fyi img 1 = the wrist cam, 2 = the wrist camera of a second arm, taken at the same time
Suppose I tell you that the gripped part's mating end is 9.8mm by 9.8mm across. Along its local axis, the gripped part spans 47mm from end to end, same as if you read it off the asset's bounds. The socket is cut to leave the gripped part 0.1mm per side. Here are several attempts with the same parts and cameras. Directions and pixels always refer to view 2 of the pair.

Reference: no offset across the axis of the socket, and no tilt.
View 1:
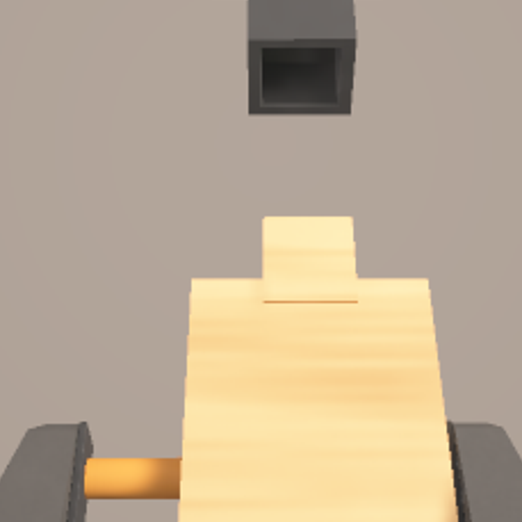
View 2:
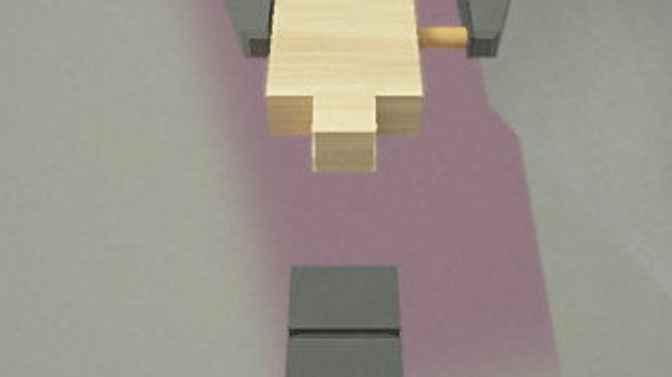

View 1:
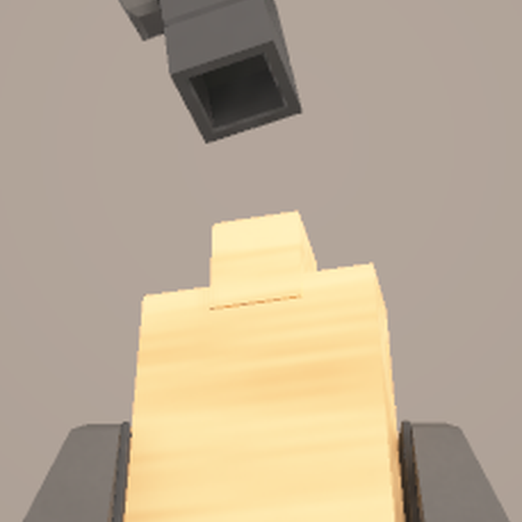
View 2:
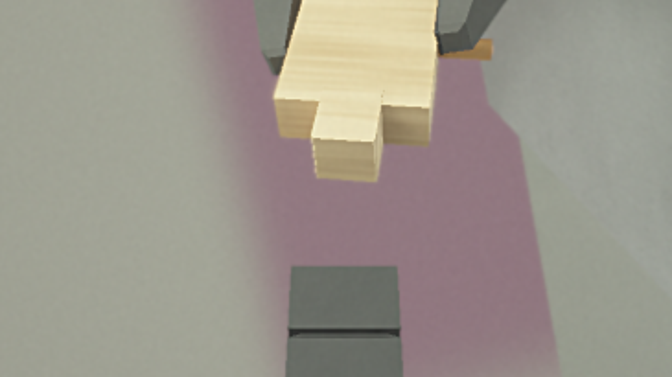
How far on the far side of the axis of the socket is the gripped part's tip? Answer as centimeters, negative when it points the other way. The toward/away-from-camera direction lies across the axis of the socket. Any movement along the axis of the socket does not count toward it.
-0.01
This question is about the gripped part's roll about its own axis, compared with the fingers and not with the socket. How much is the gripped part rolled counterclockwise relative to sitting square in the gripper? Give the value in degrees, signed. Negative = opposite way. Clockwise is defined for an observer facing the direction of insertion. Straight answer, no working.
+14
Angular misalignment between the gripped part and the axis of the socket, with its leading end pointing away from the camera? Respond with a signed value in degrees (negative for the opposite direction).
+1
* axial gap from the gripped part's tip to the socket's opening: 2.50 cm
